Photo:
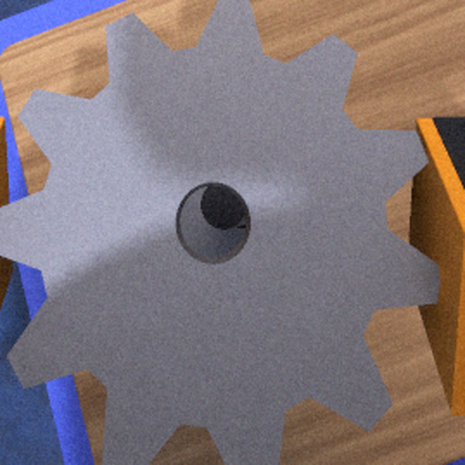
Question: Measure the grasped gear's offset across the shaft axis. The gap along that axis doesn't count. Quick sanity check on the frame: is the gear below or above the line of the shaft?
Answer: Below

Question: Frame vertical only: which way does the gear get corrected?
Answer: Toward the top

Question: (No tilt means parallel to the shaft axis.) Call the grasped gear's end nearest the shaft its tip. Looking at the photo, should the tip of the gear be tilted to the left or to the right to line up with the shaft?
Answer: To the right.

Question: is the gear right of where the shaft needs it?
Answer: yes
